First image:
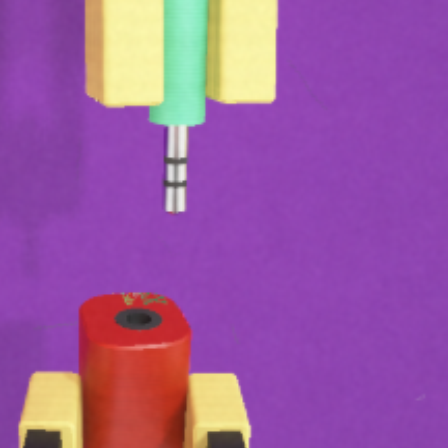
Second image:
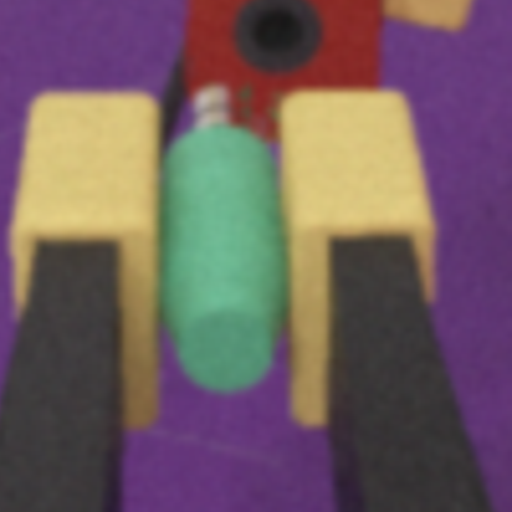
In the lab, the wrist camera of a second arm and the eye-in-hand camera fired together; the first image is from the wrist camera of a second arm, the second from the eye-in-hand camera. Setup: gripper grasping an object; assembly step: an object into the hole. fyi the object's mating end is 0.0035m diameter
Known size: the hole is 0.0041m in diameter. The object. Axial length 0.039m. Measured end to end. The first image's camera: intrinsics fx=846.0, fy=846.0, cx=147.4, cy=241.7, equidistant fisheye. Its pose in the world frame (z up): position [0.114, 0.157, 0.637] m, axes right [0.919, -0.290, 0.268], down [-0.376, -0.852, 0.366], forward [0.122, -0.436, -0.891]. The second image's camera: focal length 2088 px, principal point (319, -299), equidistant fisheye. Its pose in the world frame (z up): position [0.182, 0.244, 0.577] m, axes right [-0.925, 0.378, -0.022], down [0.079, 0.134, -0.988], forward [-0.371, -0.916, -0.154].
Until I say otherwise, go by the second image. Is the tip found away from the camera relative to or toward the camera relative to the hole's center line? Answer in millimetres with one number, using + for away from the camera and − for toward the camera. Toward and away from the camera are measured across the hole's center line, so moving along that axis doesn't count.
0.1

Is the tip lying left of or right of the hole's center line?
Left

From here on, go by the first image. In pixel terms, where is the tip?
(174, 211)

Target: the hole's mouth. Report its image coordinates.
(138, 319)

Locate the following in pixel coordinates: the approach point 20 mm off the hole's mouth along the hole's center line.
(143, 196)

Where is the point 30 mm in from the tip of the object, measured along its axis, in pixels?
(179, 8)

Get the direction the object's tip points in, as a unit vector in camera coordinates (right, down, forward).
[-0.02, 0.93, 0.35]

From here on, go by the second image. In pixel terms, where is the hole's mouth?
(277, 31)

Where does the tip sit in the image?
(217, 106)

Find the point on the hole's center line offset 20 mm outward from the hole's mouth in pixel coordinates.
(284, 114)

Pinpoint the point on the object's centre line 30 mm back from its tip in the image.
(223, 283)

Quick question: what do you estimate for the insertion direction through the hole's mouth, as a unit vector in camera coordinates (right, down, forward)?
[-0.04, -0.15, 0.99]

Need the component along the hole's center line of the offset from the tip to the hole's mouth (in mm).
17.3 mm

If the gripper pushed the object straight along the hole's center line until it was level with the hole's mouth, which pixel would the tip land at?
(217, 35)

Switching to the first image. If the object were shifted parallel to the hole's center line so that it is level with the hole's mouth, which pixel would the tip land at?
(168, 315)

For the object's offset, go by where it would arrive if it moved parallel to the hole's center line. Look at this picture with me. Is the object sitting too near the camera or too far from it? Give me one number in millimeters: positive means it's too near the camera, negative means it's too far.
-1.6 mm

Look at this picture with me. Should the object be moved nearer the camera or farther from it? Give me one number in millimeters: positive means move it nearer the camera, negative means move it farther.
+1.6 mm
